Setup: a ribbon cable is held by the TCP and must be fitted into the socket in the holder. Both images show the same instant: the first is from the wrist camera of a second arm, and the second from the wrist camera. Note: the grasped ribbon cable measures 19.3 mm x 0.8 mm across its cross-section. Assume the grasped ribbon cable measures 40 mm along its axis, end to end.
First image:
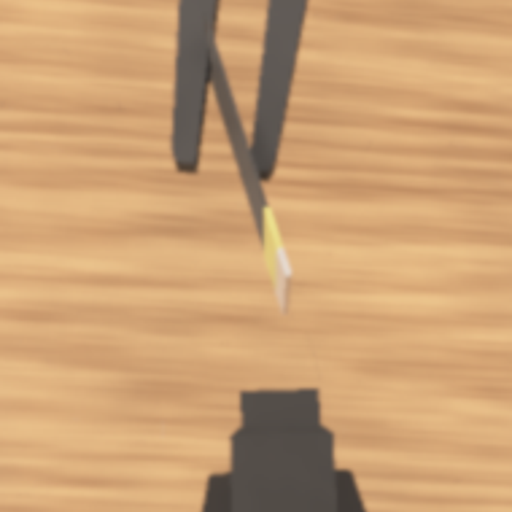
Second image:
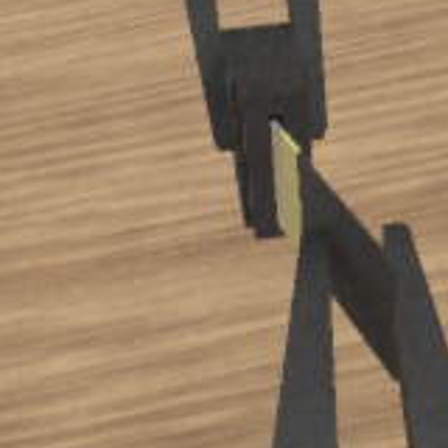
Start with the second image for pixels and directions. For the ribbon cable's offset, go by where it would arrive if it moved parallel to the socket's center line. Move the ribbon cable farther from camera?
Yes

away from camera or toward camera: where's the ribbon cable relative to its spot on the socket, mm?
toward camera, 7.9 mm

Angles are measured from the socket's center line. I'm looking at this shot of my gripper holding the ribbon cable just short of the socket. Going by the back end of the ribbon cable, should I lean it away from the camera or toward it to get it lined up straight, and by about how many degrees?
Toward the camera, 4.2°

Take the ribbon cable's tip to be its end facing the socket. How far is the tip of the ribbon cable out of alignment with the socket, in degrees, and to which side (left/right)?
14.4 degrees, left
